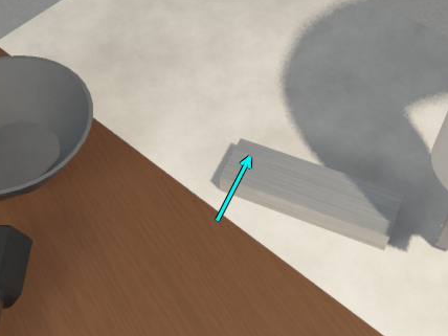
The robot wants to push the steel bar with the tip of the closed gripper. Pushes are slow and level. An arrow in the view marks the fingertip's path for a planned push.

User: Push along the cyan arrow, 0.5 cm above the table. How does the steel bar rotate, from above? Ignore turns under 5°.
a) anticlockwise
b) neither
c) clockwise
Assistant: c
